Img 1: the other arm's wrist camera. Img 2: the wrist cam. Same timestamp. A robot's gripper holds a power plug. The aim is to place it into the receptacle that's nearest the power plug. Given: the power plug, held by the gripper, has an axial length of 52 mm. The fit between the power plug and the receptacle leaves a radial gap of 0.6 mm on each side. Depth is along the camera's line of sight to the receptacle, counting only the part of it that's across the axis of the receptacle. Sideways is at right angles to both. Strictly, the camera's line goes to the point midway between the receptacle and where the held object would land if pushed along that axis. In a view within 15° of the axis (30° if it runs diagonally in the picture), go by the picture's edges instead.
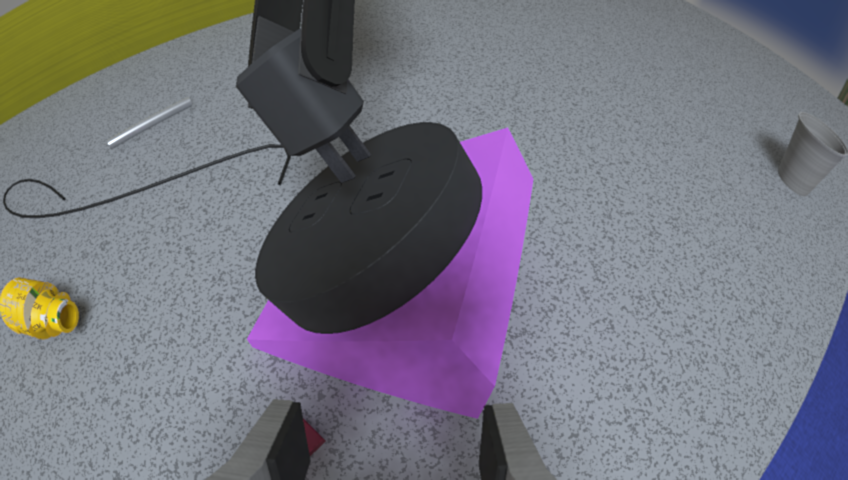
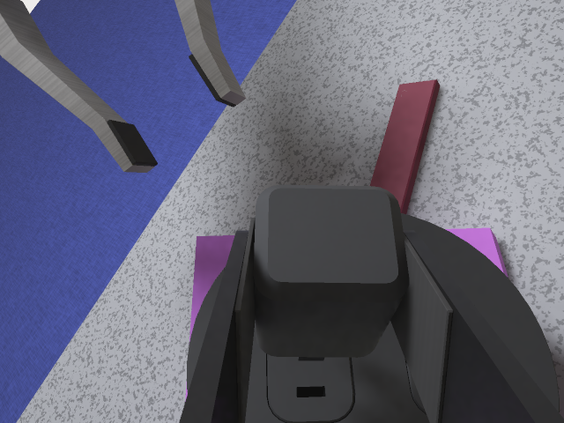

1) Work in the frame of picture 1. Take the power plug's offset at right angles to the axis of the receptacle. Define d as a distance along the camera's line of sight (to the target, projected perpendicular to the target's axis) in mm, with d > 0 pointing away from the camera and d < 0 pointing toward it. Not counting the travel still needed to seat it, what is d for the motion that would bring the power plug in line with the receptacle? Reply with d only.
3.5
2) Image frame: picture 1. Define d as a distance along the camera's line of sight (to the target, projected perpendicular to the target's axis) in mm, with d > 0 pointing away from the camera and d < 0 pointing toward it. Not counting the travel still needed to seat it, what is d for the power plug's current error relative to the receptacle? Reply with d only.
-3.5
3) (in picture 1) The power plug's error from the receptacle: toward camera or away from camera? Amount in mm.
Toward camera, 3.5 mm.
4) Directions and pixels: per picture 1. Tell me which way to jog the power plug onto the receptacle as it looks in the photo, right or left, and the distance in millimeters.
Right, 3.1 millimeters
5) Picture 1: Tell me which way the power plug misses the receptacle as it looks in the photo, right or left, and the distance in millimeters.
Left, 3.1 millimeters
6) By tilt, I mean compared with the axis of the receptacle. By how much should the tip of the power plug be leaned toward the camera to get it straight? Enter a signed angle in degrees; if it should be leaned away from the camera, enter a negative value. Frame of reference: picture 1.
-3°
